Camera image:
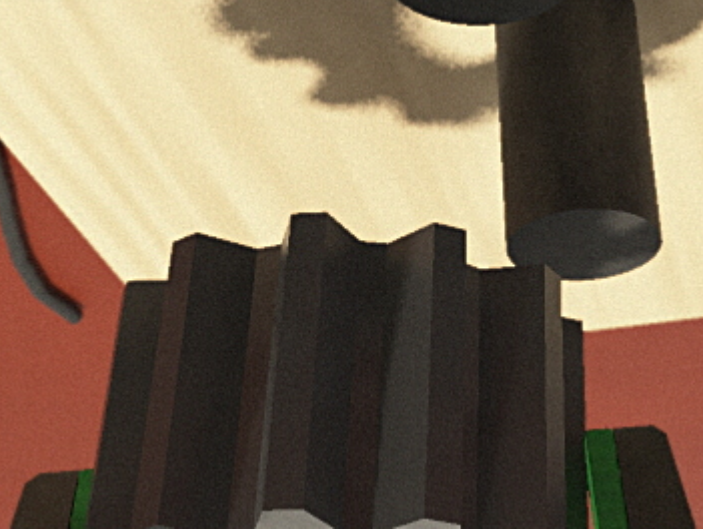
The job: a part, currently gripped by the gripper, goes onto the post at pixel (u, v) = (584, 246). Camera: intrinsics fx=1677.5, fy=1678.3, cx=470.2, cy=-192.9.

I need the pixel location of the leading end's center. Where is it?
(352,321)

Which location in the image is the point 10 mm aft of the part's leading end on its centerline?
(345,437)

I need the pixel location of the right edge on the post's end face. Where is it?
(662,243)

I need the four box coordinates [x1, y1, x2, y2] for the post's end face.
[506, 209, 662, 280]

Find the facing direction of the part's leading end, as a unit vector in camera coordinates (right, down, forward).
[0.02, -0.75, 0.66]

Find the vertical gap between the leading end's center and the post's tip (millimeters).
6.3

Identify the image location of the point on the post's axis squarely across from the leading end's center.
(589,313)

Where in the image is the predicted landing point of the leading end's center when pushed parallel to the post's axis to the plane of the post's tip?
(353,253)

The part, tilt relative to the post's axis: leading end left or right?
right

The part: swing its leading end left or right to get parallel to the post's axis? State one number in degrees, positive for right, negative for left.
-3

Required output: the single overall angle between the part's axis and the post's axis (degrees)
3
